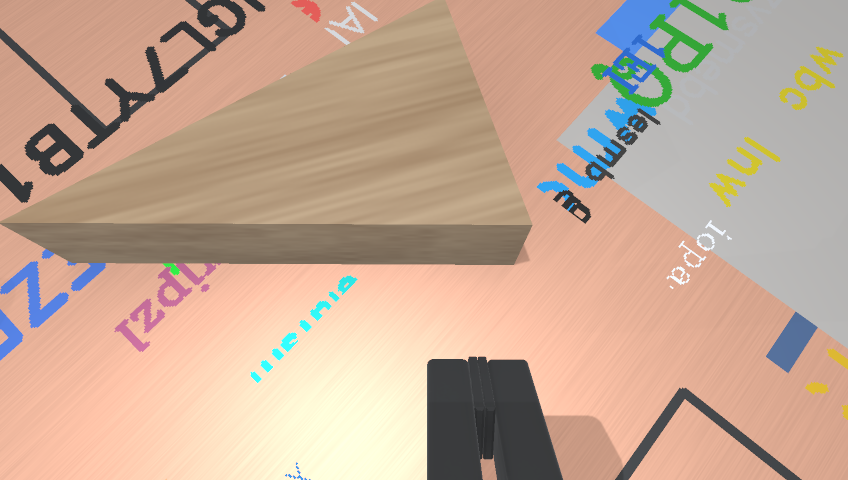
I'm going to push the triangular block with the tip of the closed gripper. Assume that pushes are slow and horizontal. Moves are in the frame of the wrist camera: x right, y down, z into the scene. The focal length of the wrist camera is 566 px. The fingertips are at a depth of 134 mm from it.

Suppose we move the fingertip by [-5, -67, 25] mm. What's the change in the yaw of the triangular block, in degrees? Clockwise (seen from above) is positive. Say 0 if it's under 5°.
-32

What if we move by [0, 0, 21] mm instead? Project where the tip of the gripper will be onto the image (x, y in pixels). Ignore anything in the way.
[469, 360]

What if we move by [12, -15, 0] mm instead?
[525, 317]

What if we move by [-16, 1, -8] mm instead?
[407, 390]

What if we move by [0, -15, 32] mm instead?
[466, 300]
